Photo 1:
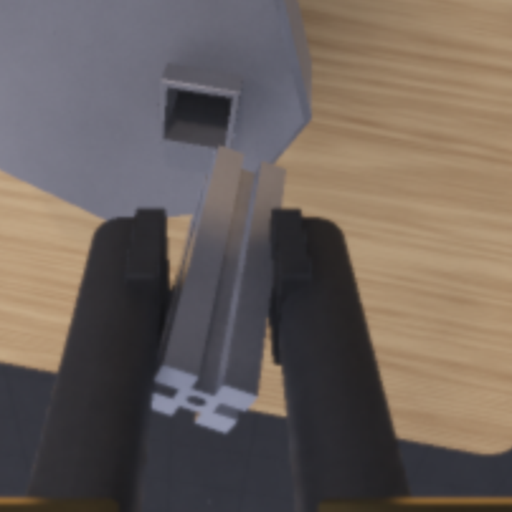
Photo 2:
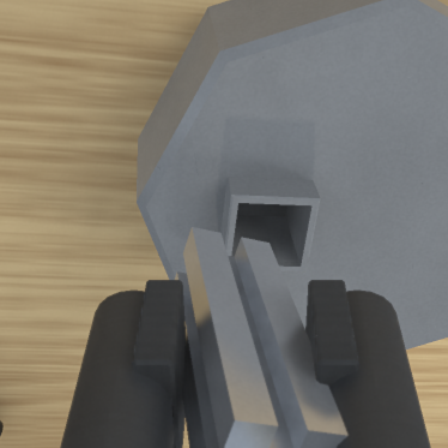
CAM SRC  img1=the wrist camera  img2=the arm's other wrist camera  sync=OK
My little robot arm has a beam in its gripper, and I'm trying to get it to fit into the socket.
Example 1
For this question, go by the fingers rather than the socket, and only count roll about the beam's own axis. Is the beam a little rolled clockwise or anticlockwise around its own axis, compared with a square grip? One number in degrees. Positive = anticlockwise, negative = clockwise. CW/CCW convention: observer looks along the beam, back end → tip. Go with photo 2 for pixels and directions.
-18

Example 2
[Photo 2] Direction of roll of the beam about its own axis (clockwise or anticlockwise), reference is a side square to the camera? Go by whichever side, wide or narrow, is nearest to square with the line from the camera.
clockwise

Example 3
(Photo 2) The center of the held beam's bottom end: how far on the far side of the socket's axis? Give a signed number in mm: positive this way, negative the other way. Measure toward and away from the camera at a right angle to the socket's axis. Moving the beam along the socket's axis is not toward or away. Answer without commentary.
-6

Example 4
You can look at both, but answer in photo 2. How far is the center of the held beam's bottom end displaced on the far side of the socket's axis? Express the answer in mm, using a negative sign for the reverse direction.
-6

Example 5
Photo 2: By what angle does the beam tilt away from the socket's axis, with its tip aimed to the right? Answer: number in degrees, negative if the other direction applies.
-4

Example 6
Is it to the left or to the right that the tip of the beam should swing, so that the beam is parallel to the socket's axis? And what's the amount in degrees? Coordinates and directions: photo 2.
right, 4°

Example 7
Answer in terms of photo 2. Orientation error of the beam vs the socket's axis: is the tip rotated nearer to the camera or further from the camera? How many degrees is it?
further, 4°

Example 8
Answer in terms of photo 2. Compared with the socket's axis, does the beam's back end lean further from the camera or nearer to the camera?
nearer

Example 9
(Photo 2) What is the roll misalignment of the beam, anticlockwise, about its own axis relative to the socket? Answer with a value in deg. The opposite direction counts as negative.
-12

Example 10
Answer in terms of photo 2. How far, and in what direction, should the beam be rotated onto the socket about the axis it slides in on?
12 degrees counterclockwise
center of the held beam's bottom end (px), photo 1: [241, 179]
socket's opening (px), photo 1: [196, 119]
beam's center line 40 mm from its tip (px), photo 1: [206, 349]
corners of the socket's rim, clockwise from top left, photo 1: [166, 86], [232, 97], [224, 149], [162, 139]
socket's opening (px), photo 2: [270, 235]
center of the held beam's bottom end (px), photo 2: [219, 269]
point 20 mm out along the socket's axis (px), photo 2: [286, 296]
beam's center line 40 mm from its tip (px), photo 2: [260, 425]
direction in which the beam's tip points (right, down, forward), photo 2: [-0.17, -0.38, 0.91]
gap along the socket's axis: 16 mm
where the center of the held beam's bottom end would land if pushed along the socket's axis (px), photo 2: [212, 223]
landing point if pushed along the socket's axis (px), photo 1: [247, 136]
